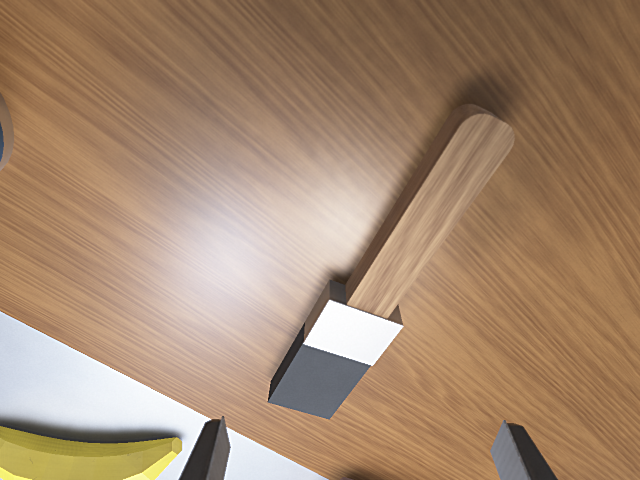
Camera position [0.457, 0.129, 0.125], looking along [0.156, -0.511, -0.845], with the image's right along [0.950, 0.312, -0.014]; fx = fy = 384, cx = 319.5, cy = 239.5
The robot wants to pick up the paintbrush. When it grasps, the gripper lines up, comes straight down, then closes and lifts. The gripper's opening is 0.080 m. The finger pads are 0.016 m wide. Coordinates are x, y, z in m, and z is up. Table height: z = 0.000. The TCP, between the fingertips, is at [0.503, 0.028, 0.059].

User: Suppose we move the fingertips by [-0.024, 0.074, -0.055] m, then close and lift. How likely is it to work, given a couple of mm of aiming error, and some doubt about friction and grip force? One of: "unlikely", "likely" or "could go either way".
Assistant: unlikely

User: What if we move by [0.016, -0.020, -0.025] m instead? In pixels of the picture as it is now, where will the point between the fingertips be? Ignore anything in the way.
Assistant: [375, 407]

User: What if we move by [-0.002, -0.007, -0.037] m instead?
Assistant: [342, 351]
